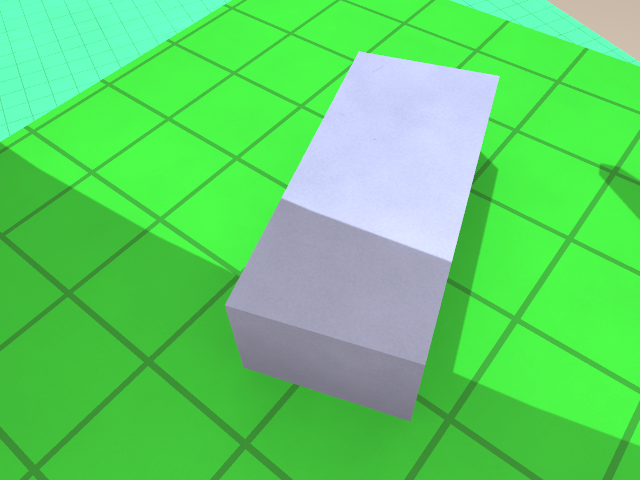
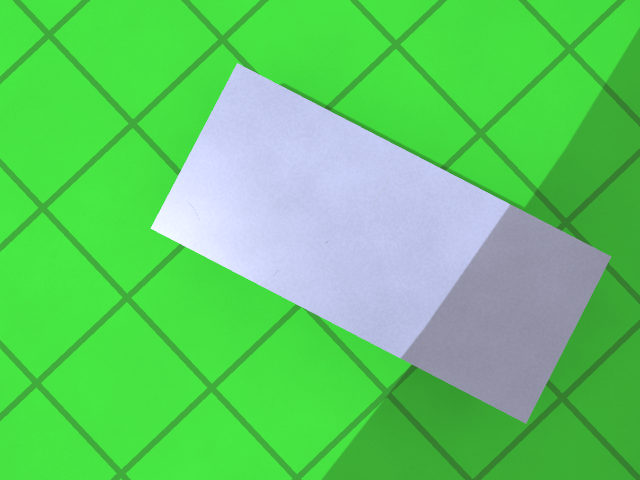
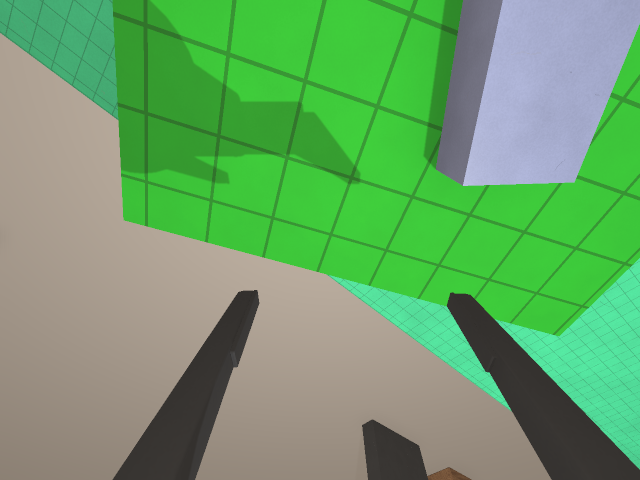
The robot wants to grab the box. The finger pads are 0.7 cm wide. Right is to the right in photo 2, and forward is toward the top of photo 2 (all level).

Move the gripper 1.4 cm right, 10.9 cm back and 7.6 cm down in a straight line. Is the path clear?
No.
